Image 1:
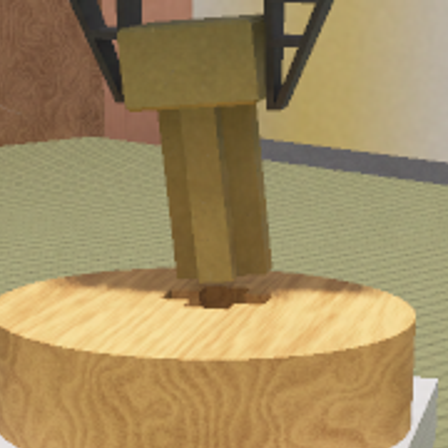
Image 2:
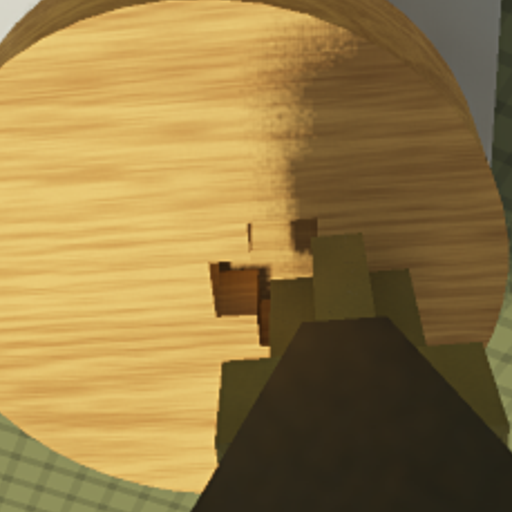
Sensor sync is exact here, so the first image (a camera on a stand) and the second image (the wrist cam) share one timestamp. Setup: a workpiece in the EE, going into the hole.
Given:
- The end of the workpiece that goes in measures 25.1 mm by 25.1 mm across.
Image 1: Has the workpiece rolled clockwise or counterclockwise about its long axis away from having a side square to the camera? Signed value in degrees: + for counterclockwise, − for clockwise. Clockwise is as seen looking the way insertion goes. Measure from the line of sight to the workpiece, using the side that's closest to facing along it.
-13
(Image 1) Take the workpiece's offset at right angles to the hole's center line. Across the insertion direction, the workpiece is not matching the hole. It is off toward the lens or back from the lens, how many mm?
Back from the lens, 9.6 mm.
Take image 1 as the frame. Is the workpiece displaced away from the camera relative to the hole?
Yes
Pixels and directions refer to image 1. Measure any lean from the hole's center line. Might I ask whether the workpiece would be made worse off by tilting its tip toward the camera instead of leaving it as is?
Yes
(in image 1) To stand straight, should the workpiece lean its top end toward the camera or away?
toward
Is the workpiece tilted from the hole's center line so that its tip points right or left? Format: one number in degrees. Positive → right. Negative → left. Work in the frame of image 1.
6
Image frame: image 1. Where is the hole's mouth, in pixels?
(217, 297)
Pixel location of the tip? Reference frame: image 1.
(225, 273)
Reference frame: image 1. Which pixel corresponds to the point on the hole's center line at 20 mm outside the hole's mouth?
(216, 223)
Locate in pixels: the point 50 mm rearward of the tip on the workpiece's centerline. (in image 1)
(205, 86)
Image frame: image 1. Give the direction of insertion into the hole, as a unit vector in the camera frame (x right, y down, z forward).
[-0.03, 0.93, 0.36]
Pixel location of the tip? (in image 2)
(340, 296)
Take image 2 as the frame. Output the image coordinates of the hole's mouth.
(287, 285)
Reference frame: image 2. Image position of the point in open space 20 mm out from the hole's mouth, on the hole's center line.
(287, 351)
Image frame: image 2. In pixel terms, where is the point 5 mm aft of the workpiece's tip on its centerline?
(341, 309)
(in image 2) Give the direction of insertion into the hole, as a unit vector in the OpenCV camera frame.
[0.05, -0.62, 0.79]
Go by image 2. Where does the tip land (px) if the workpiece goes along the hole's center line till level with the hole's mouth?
(339, 282)
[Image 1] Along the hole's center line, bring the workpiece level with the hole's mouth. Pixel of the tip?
(225, 290)
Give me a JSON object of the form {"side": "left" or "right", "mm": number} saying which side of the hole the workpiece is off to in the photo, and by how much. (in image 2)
{"side": "right", "mm": 9.9}
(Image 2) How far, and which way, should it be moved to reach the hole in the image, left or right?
9.9 mm left
